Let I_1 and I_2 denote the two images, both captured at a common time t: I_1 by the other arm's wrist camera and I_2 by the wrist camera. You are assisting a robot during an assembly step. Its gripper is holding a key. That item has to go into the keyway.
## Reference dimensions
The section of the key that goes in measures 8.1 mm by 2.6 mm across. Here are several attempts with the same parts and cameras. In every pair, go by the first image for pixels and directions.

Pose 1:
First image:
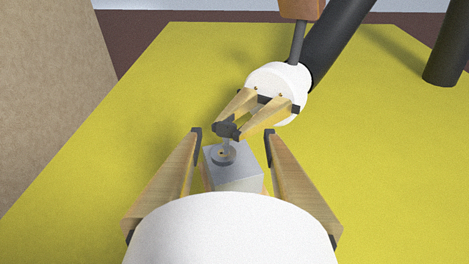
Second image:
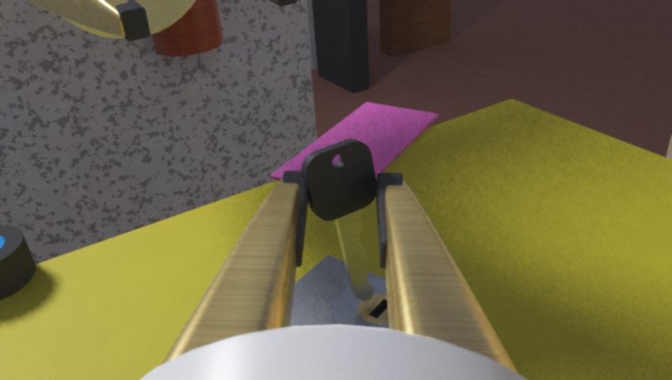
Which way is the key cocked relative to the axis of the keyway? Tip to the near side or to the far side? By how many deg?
far side, 10°

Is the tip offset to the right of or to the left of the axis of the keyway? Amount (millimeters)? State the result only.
right, 2.0 mm

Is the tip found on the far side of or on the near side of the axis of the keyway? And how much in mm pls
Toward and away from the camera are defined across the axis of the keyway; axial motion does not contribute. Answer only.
near side, 4.4 mm

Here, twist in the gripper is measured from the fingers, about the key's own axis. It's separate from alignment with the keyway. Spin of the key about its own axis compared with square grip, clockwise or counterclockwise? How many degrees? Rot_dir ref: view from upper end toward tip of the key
counterclockwise, 28°

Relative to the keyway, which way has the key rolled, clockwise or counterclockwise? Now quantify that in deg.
clockwise, 25°
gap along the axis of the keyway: 2.6 mm

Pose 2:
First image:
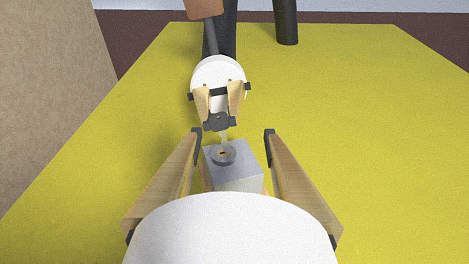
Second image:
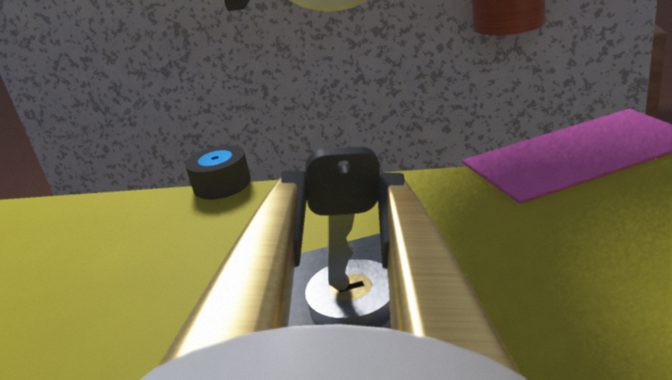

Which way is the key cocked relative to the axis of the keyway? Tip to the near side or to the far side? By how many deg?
near side, 6°

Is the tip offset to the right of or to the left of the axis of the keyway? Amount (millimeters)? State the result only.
right, 3.5 mm

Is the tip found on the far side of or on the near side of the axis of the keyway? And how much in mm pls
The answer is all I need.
far side, 0.6 mm

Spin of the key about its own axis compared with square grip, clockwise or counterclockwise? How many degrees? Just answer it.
counterclockwise, 9°

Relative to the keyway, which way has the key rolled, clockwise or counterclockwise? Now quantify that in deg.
clockwise, 5°
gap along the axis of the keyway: 0.5 mm

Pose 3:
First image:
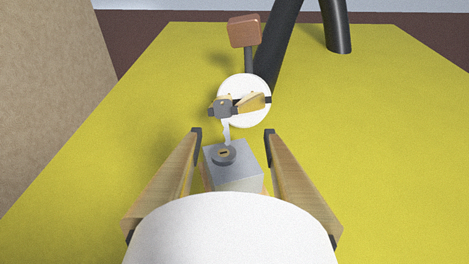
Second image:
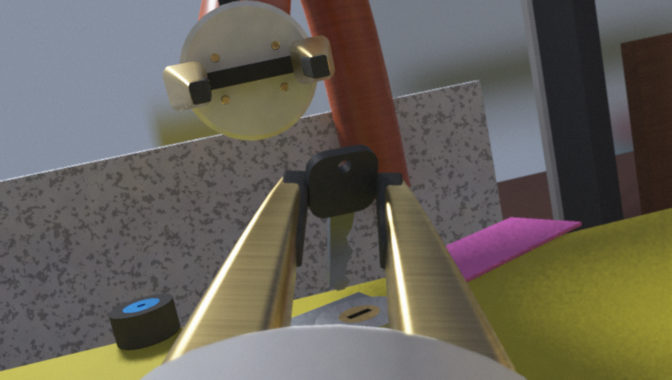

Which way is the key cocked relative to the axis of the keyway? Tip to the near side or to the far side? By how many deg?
near side, 28°

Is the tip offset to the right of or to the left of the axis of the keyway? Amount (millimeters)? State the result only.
right, 4.7 mm

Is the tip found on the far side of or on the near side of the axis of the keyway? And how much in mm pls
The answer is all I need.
far side, 0.6 mm

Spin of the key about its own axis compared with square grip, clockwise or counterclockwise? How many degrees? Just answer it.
counterclockwise, 22°

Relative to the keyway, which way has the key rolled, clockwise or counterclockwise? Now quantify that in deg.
clockwise, 10°
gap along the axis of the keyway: 10.7 mm

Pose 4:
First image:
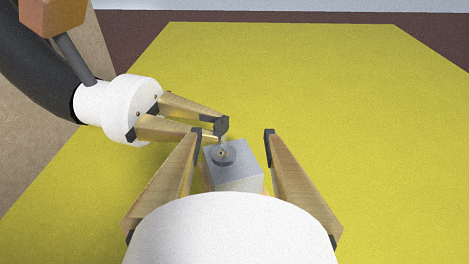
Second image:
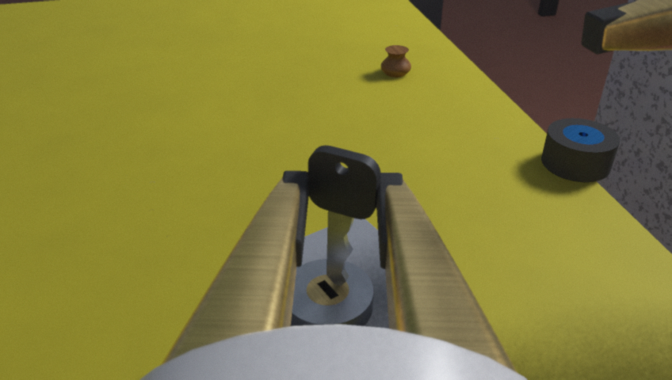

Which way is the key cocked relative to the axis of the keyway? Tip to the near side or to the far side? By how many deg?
far side, 1°

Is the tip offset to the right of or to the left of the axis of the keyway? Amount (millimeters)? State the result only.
right, 1.0 mm

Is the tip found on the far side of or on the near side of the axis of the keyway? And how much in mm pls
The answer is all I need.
near side, 4.2 mm

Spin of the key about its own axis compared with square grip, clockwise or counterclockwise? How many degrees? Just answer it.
clockwise, 21°

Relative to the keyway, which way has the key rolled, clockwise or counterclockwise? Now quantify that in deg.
counterclockwise, 35°
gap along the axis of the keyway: 1.0 mm

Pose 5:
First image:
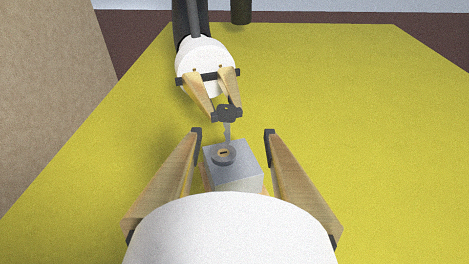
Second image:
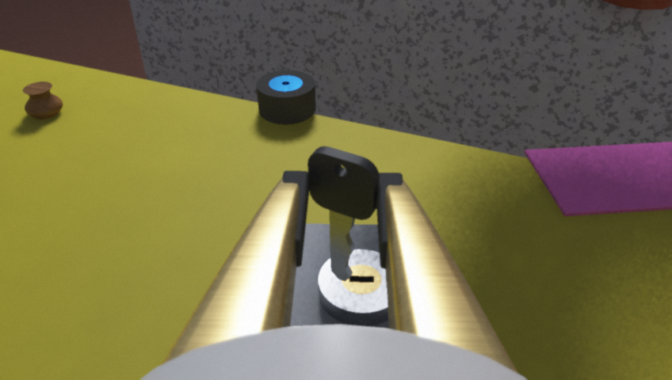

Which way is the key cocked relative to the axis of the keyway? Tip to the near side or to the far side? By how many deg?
near side, 3°

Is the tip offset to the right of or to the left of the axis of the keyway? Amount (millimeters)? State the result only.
right, 4.5 mm

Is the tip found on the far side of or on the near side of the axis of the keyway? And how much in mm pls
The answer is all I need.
far side, 7.4 mm

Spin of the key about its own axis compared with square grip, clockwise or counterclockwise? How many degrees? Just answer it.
clockwise, 25°

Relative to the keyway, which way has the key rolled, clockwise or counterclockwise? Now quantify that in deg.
clockwise, 25°
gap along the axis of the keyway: 6.7 mm
